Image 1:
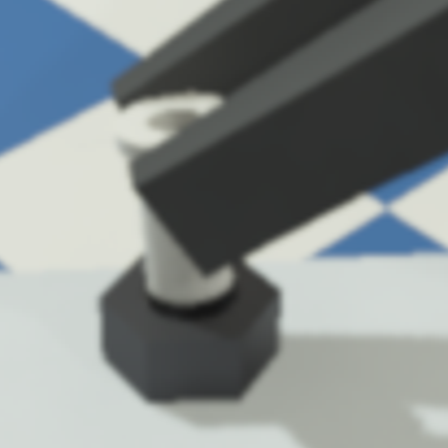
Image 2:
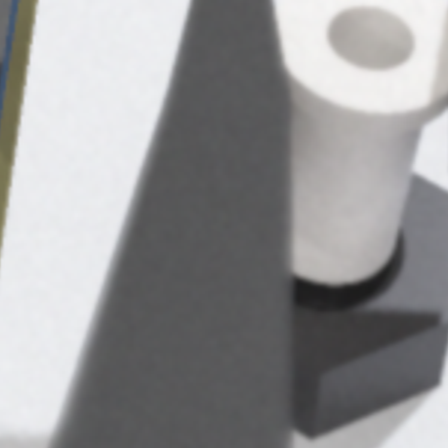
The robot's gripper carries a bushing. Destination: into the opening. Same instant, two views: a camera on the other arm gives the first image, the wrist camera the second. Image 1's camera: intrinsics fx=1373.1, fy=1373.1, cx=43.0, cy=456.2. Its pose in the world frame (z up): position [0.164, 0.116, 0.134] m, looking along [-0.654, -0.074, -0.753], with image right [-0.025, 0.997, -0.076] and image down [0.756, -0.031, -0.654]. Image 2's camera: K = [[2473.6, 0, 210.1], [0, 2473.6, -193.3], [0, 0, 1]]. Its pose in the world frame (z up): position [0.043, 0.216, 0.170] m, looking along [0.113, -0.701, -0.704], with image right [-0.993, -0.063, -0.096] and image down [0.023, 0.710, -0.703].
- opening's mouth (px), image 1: (190, 293)
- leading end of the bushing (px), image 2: (327, 228)
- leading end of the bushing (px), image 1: (189, 280)
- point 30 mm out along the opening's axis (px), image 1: (189, 22)
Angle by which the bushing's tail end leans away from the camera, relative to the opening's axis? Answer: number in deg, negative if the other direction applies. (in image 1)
3
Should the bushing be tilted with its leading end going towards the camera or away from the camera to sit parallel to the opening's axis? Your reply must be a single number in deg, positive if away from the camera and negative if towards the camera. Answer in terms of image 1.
3
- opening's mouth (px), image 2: (326, 244)
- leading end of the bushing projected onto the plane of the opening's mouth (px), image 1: (189, 293)
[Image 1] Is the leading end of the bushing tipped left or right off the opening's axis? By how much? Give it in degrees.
5° right
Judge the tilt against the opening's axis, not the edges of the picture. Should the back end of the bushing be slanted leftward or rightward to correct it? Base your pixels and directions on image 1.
It should be slanted rightward.
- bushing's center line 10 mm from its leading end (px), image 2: (350, 127)
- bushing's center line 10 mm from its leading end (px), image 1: (181, 194)
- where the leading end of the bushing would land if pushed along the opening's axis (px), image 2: (325, 243)
